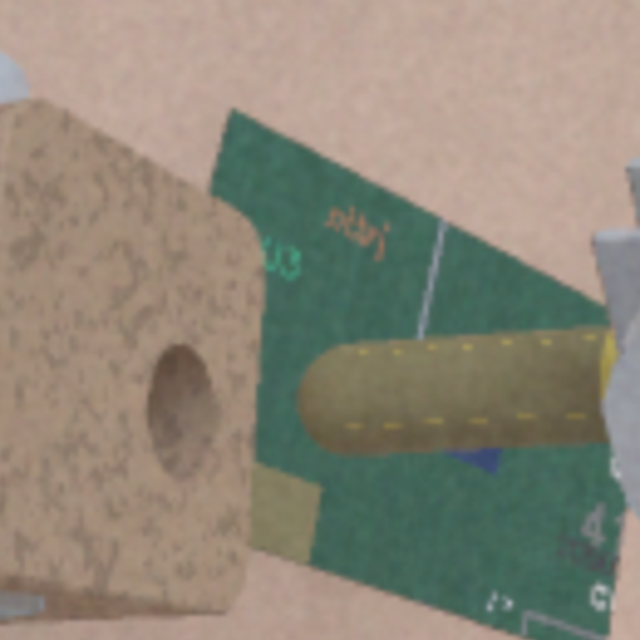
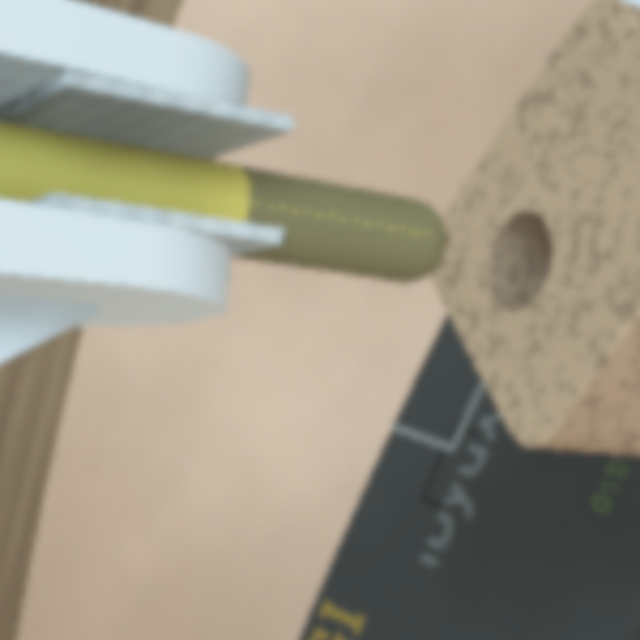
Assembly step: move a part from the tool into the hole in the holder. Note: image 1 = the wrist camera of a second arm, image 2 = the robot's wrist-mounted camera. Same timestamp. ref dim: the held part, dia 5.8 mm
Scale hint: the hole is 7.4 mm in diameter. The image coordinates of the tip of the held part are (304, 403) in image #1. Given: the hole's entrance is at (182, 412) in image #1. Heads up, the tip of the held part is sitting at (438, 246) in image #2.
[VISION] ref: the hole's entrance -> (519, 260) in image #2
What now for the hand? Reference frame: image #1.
It's lined up and straight, so slide it straight in.
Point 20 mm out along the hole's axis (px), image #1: (522, 389)
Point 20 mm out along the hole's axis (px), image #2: (293, 221)
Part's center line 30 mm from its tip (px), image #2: (58, 182)
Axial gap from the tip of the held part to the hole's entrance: 8 mm
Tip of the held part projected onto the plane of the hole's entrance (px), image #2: (519, 260)
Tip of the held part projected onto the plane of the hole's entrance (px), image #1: (182, 412)
